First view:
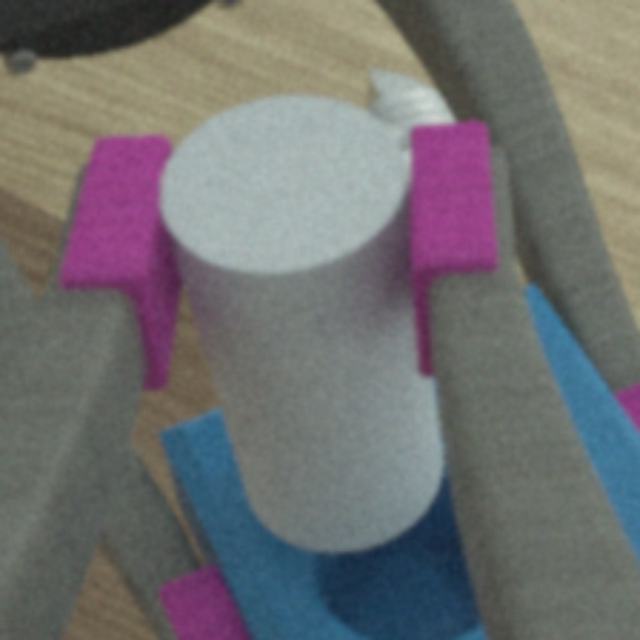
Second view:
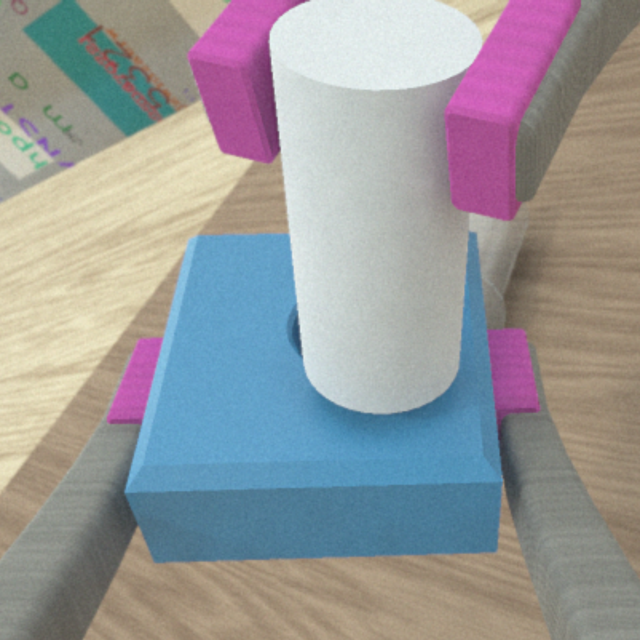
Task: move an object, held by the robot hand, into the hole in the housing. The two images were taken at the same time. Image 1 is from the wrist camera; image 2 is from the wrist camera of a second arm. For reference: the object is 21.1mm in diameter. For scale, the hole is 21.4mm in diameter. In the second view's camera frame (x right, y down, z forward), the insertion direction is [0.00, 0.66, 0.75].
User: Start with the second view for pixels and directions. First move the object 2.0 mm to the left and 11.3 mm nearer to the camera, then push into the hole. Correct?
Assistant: No. That move goes the wrong way. Tilt the object's tail end 2.2° to the left, pivoting on its leading end. Move the object 2.0 mm to the left and 11.3 mm further from the camera. Then slide it straight in.
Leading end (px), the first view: (343, 467)
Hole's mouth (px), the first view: (413, 553)
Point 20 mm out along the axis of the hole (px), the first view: (405, 442)
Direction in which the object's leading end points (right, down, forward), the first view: [0.04, 0.61, 0.79]
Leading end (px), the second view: (381, 356)
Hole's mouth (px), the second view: (364, 322)
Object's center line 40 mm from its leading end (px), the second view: (377, 69)
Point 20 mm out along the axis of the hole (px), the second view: (354, 203)
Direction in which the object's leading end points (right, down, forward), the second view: [-0.04, 0.65, 0.76]
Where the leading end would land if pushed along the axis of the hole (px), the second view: (383, 374)
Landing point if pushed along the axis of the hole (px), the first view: (345, 484)
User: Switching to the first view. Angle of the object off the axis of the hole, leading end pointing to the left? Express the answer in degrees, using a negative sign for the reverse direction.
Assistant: -2.5
